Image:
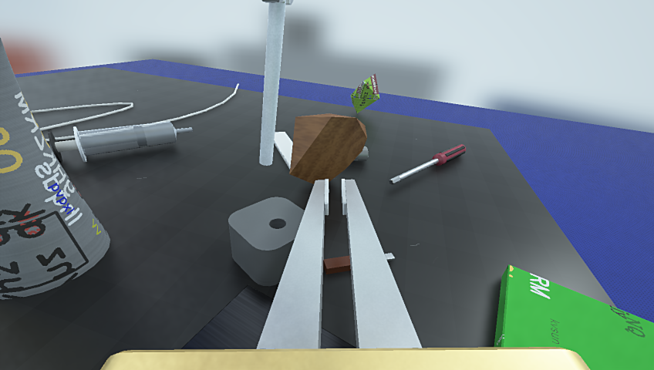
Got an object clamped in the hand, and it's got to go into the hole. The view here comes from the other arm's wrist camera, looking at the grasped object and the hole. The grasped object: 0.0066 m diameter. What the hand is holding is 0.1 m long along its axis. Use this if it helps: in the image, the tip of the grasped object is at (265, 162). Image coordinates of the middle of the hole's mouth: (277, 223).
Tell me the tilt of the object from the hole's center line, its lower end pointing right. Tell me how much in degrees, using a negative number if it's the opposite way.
-5

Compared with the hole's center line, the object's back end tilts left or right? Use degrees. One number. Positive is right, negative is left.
5

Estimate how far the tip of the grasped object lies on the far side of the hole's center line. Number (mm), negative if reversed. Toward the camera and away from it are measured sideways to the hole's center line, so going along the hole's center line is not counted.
18.1

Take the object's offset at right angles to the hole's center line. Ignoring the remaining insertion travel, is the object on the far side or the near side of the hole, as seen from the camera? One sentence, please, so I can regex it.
It is on the far side.

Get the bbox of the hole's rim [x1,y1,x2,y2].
[269, 218, 286, 228]

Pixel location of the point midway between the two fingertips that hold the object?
(277, 3)

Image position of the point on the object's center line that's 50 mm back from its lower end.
(273, 59)

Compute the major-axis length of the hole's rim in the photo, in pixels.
17 px

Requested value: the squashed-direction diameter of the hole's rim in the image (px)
10 px

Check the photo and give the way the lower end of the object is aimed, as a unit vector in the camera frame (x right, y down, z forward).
[-0.17, 0.84, 0.51]

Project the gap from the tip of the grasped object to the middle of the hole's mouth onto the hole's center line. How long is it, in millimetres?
25.9 mm

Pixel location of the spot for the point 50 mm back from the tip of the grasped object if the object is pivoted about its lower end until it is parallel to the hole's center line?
(263, 57)

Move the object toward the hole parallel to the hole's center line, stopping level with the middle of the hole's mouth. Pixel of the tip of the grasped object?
(266, 203)
